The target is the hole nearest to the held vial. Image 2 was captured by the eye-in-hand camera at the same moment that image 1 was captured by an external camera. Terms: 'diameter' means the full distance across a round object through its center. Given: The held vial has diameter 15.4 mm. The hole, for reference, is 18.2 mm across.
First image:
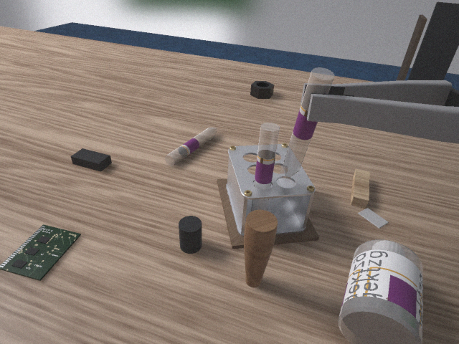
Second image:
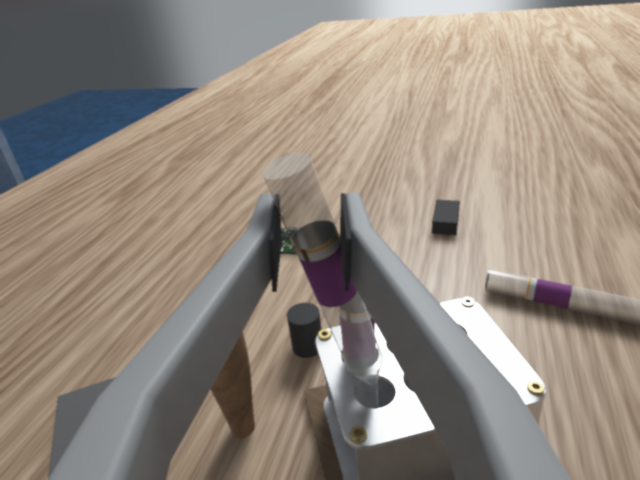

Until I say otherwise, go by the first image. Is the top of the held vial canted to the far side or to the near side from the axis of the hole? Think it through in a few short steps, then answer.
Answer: If it were straight, the held vial would be seen about 55° from end-on
It's seen about 44° from end-on
Its top leans 55 - 44 = 11° to the near side, so its tip points to the far side
=> Near side
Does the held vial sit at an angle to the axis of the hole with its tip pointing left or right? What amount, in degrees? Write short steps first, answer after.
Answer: Tip at [287, 176]
50 mm back along its center line: [302, 135]
If it were straight, that would be at [297, 127]
The difference has a component of 6.1 px right
At about 1.27 px/mm, that's 6.1 / 1.27 = 4.8 mm
Its top leans asin(4.8 / 50) = 6° that way, so its tip points left
=> 6 deg left
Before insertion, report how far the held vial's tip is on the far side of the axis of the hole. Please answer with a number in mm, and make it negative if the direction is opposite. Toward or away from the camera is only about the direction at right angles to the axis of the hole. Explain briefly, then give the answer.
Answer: The first image: tip at [287, 176], hole at [286, 182]
The second image: tip at [373, 381], hole at [374, 391]
Let g be the gap along the axis, d the offset away from the first image's camera, and s the offset to the right in the first image
s ≈ 0.7 mm
In the first image it looks 5.0 mm out along the axis: 0.81 g + 0.59 d = 5.0
In the second image it looks -0.6 mm across the axis (right is positive): 0.99 d - 0.14 s = -0.6
Solving: g = 6.5 mm, d = -0.5 mm
=> -0.5
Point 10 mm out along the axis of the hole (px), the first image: [287, 173]
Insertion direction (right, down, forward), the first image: [-0.05, 0.82, 0.58]
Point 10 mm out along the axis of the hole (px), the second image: [374, 374]
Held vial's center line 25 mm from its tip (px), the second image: [357, 342]
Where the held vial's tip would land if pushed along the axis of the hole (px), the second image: [373, 392]
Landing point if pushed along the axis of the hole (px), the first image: [286, 182]
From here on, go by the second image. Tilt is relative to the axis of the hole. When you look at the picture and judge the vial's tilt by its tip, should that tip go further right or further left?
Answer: The tip should go further left.
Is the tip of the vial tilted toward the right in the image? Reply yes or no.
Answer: yes
